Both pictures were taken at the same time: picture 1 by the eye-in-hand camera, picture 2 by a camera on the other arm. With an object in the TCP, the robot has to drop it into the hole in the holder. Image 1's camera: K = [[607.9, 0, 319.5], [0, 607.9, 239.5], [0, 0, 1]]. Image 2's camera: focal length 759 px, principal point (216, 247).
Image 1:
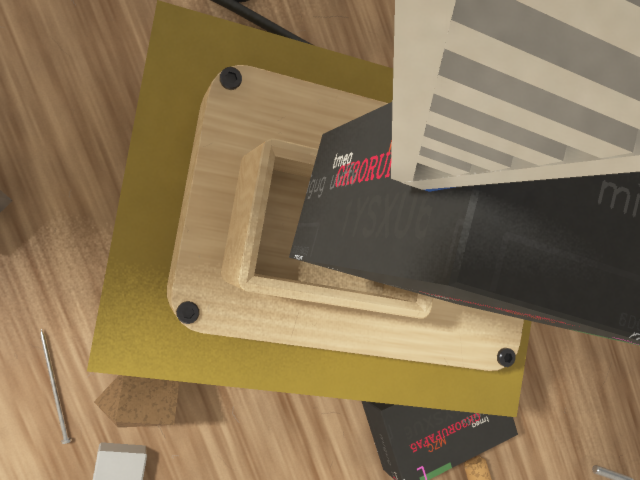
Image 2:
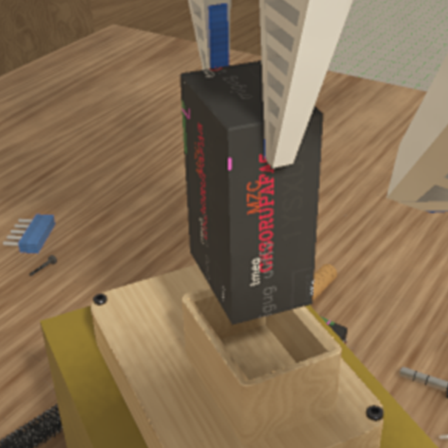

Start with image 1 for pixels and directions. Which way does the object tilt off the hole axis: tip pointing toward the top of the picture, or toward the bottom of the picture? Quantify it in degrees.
0.6° up

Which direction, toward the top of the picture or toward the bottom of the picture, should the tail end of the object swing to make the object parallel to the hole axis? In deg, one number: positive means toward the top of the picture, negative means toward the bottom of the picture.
0.6

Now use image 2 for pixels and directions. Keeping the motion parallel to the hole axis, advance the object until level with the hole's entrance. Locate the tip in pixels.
(248, 320)

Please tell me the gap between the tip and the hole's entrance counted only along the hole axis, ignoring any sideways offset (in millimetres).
19.2

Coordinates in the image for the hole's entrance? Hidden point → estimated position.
(258, 321)

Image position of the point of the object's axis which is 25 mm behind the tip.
(247, 218)

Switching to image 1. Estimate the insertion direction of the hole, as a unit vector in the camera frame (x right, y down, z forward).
[-0.30, -0.01, 0.95]

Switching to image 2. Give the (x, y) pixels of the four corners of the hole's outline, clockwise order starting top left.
(193, 298), (265, 275), (328, 347), (248, 376)

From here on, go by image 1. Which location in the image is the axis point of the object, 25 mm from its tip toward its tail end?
(445, 221)

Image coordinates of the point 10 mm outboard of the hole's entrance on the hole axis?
(365, 232)

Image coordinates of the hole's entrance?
(351, 232)

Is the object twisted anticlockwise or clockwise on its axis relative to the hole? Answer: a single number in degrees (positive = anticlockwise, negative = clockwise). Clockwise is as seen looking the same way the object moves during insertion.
-5.3

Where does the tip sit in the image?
(391, 222)

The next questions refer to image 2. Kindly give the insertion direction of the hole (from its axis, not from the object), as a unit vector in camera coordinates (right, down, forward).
[0.03, 0.82, 0.58]

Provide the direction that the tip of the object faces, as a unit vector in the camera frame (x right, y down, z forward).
[0.03, 0.82, 0.57]

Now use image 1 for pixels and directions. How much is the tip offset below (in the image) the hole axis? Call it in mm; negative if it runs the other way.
-2.1

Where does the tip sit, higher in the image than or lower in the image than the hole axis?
higher

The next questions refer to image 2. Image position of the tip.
(248, 278)

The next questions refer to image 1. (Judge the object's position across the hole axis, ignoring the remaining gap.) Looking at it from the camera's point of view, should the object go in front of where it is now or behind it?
front

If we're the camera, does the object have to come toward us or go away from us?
toward us

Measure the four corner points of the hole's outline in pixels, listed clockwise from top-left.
(277, 155), (438, 192), (419, 303), (255, 276)

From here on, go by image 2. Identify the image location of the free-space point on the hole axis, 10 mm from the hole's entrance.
(258, 300)

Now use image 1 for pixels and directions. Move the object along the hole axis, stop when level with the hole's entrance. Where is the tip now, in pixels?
(361, 223)

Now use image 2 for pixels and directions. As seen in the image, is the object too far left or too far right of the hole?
Too far left

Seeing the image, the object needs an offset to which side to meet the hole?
The right
